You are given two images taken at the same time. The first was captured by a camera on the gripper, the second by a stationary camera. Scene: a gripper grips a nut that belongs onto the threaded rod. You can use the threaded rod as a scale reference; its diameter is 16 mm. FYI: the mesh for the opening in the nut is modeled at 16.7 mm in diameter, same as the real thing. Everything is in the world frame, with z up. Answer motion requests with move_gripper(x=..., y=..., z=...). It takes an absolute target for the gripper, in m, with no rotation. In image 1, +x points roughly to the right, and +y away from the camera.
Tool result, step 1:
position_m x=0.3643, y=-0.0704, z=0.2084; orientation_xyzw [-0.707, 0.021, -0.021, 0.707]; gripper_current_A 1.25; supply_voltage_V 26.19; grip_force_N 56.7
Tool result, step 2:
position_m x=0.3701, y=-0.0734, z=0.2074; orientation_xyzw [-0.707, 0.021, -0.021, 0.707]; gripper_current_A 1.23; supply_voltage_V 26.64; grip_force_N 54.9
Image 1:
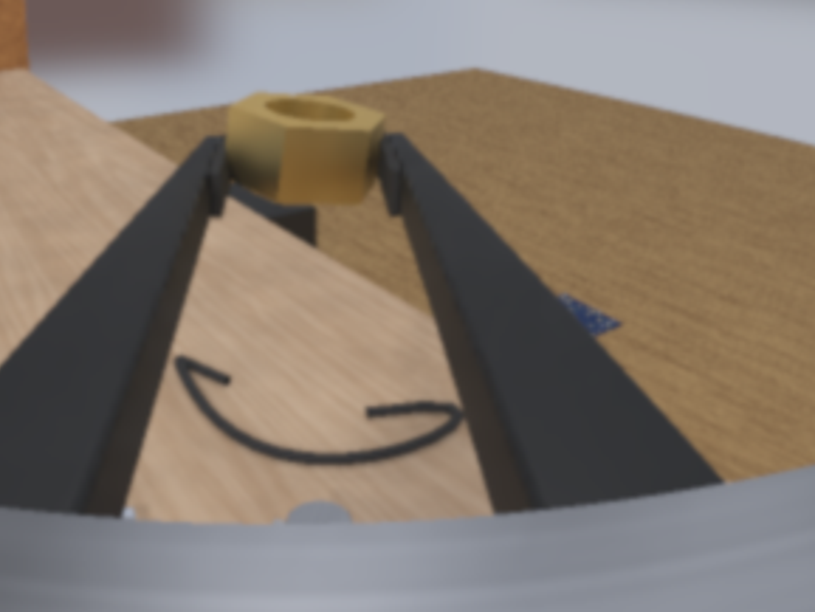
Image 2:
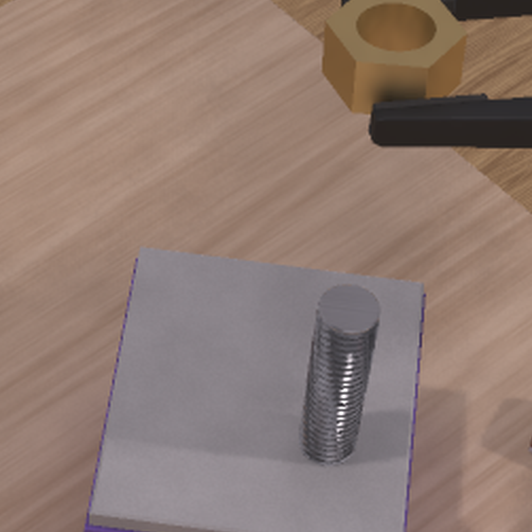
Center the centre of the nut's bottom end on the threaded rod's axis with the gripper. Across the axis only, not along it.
move_gripper(x=0.3733, y=-0.0741, z=0.2074)
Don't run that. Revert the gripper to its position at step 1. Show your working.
Now at x=0.3701, y=-0.0734, z=0.2074
Move by x=-0.0058, y=0.0030, z=0.0010
x: 0.3701 - 0.0058 = 0.3643
y: -0.0734 + 0.0030 = -0.0704
z: 0.2074 + 0.0010 = 0.2084
Answer: move_gripper(x=0.3643, y=-0.0704, z=0.2084)
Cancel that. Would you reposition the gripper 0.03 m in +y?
move_gripper(x=0.3701, y=-0.0434, z=0.2074)
